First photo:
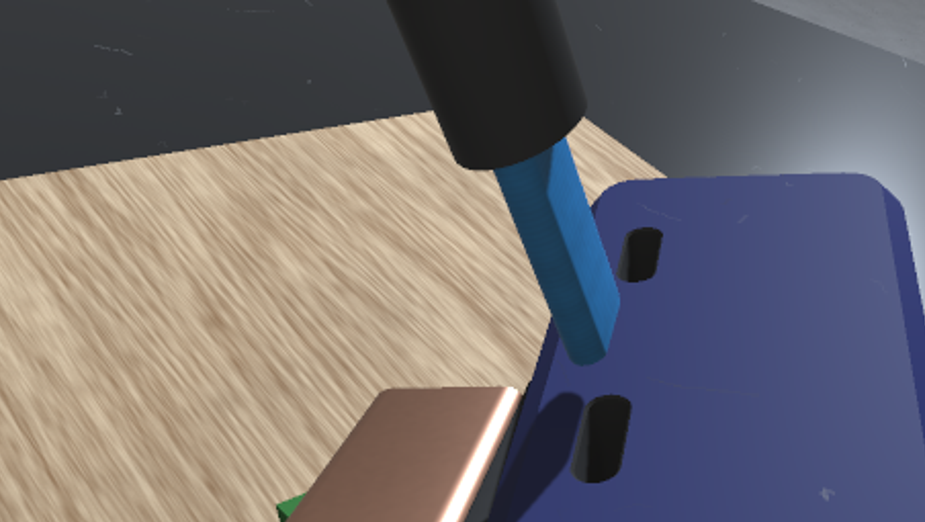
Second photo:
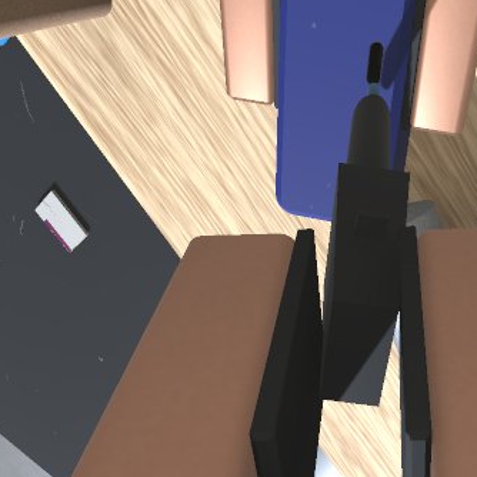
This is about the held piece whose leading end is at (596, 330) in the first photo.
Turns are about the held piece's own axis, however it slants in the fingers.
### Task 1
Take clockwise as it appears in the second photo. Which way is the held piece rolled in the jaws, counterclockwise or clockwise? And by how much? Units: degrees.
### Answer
clockwise, 10 deg

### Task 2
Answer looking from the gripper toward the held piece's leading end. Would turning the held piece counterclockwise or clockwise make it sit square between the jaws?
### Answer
counterclockwise

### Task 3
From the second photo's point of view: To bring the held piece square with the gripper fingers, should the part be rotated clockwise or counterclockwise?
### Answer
counterclockwise
